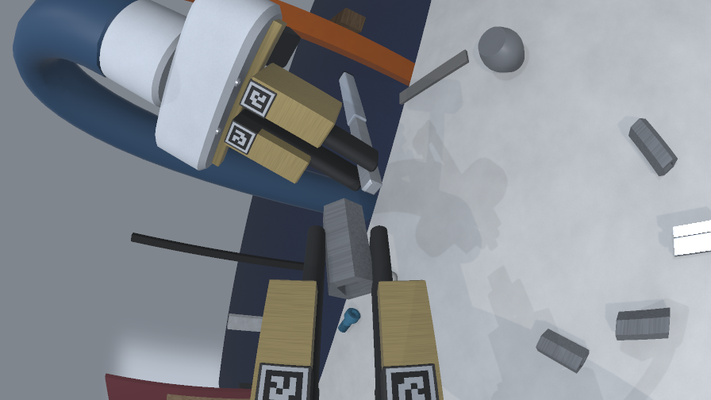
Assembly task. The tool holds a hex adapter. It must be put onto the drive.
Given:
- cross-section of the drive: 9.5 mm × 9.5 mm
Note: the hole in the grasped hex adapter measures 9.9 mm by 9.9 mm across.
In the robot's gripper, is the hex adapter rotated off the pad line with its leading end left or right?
Left
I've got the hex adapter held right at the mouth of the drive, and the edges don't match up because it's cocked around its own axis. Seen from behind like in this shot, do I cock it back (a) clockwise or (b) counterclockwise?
b
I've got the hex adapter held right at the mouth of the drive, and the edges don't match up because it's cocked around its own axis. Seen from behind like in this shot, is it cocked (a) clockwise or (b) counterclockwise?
a
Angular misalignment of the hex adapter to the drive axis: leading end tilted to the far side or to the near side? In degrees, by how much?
Near side, 2°
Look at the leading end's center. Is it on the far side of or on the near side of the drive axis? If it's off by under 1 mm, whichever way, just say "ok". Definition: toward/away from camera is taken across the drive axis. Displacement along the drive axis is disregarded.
Near side
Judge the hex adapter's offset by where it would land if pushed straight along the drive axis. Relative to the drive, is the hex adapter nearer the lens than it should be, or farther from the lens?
Nearer
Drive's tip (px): [372, 189]
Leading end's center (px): [342, 212]
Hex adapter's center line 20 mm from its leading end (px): [345, 243]
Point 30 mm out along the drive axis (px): [381, 228]
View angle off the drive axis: 44°
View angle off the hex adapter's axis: 49°
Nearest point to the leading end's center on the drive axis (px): [378, 216]
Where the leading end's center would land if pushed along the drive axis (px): [338, 184]
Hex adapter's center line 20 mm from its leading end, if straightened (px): [345, 243]
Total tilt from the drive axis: 2°
